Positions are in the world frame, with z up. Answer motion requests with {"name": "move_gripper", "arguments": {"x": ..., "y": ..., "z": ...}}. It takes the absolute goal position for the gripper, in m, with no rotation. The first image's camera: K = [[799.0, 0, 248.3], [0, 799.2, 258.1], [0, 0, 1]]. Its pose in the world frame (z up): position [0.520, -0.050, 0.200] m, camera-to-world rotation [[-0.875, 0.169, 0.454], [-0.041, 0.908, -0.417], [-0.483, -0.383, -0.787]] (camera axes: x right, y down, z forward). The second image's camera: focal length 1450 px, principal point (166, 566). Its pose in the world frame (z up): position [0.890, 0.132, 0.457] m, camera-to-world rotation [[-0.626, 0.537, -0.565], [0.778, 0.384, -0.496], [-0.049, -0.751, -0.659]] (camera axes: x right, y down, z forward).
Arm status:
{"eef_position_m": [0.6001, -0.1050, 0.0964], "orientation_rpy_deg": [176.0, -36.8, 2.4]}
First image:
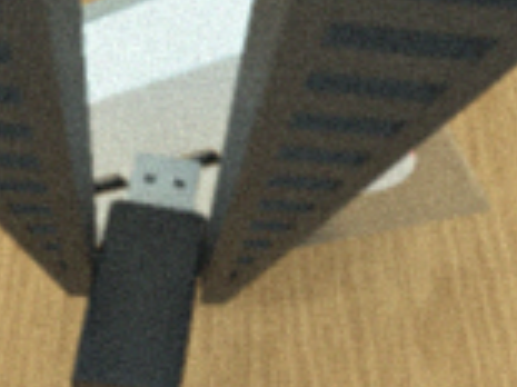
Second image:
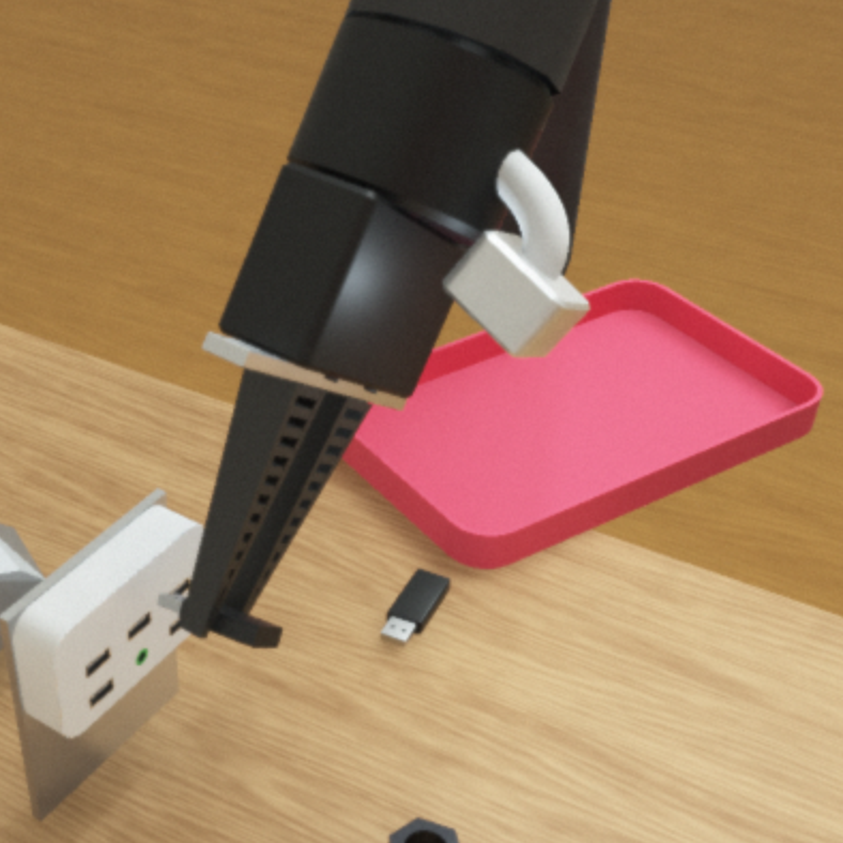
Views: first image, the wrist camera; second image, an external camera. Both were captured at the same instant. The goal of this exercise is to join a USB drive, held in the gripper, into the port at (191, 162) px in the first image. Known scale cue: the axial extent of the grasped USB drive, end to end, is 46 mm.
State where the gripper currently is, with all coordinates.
[0.6001, -0.1050, 0.0964]
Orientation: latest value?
[176.0, -36.8, 2.4]
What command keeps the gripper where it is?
{"name": "move_gripper", "arguments": {"x": 0.6001, "y": -0.1050, "z": 0.0964}}
